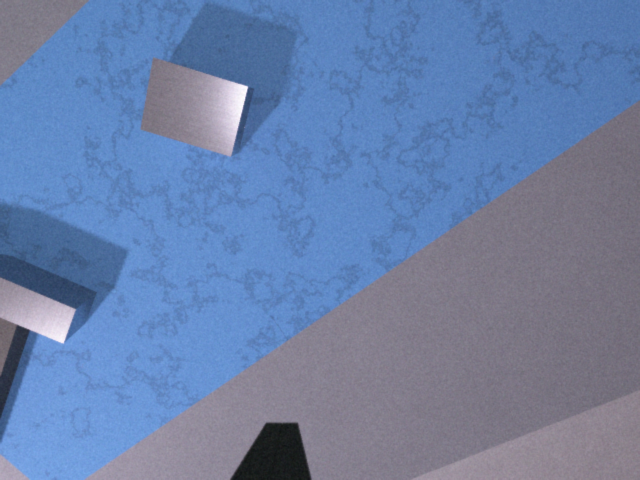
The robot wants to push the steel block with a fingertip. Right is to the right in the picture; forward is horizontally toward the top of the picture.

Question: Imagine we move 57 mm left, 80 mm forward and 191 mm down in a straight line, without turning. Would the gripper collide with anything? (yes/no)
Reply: yes
